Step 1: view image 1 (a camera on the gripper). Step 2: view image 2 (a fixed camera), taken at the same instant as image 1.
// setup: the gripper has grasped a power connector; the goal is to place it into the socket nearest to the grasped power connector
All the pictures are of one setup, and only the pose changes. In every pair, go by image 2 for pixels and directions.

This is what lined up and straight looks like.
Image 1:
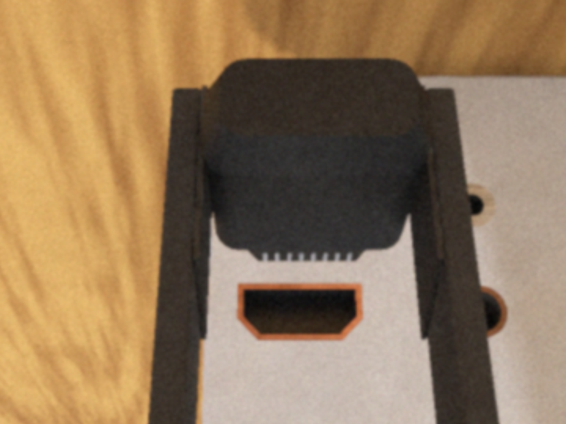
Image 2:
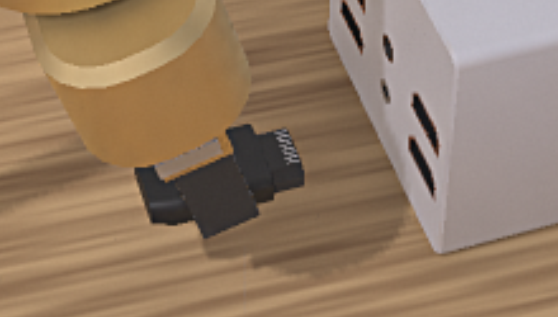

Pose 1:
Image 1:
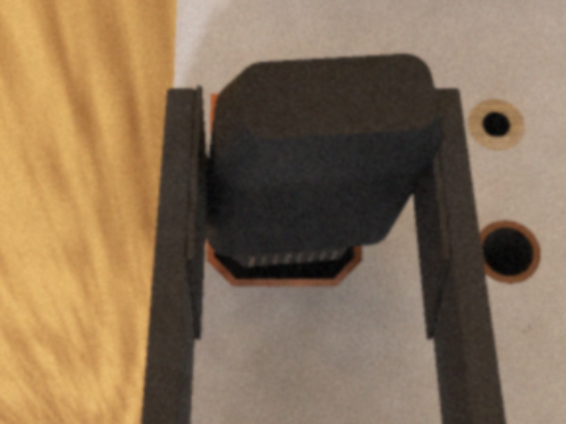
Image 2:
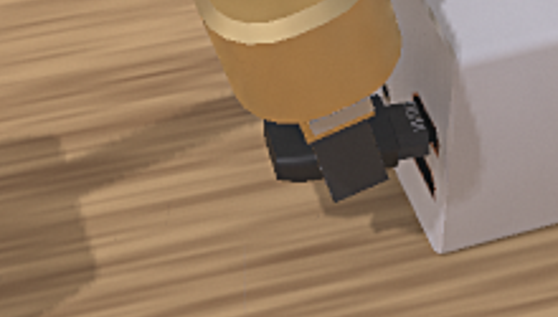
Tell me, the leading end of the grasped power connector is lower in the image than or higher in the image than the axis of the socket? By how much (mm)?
0.6 mm lower

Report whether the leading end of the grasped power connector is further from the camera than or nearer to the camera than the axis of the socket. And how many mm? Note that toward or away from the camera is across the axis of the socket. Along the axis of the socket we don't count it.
1.6 mm further

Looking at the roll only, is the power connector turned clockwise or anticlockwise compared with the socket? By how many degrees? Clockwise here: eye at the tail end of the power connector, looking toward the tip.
7 degrees anticlockwise

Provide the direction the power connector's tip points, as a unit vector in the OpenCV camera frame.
[0.98, -0.14, 0.14]
